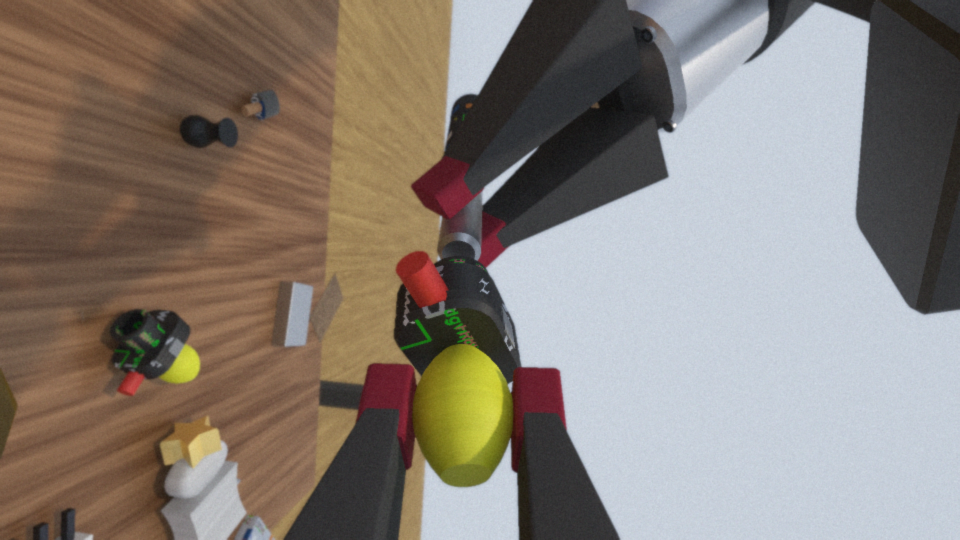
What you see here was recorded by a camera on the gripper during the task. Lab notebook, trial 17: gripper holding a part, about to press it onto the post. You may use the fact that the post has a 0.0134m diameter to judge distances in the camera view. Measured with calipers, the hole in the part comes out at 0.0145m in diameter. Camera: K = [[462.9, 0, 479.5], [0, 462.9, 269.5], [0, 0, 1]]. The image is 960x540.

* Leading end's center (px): (457, 280)
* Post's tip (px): (458, 254)
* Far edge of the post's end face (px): (457, 267)
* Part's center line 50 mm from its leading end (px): (464, 443)
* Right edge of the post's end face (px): (475, 255)
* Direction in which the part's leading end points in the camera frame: [-0.07, -0.65, 0.75]
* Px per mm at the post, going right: 3.3
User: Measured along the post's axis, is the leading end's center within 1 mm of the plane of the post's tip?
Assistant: No
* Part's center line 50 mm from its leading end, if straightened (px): (443, 438)
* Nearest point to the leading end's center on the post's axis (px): (456, 274)
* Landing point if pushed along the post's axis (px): (459, 260)
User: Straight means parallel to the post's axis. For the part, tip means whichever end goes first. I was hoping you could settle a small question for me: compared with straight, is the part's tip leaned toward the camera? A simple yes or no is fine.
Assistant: Yes
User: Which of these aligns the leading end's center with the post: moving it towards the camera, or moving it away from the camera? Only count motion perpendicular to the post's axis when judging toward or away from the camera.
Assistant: Towards
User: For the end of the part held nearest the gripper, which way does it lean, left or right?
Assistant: right
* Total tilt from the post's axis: 5°
